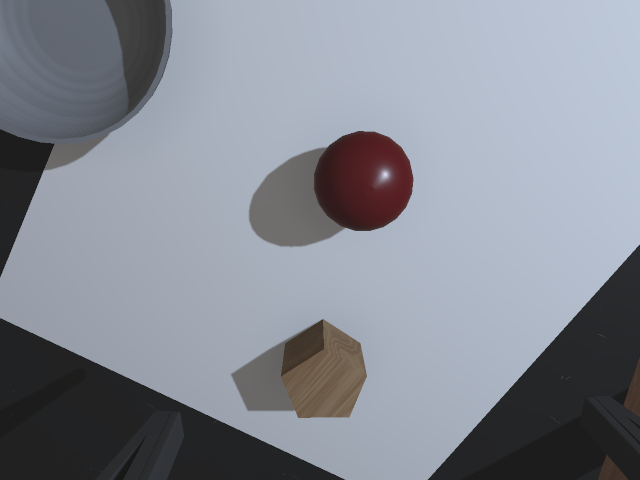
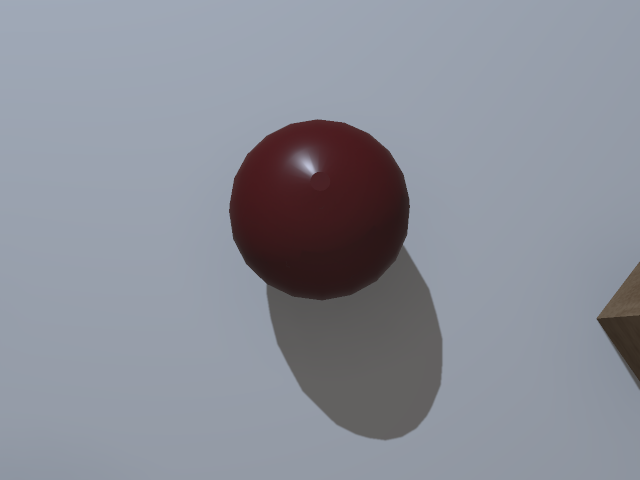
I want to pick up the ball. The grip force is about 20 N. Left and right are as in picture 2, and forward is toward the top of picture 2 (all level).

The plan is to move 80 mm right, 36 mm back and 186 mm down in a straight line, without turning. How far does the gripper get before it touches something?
All the way
